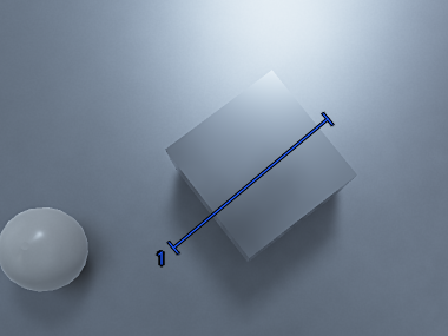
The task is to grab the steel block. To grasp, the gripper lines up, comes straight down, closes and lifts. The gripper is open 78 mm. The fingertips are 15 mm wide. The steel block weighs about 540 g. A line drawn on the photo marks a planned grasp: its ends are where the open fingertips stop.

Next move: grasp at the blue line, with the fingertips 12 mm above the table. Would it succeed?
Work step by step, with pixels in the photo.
Open fingertips: (173, 247) and (327, 119)
Way in: clear.
The fingers overlap it by 18 mm from their tips.
Width at the pads: 47 mm
Once gripped, the pads press on it head-on.
Weight: about 540 g
Center of mass: (259, 172), 1 mm horizontally from the middle of where it's gripped
The pads can hold that.
Answer: Yes.
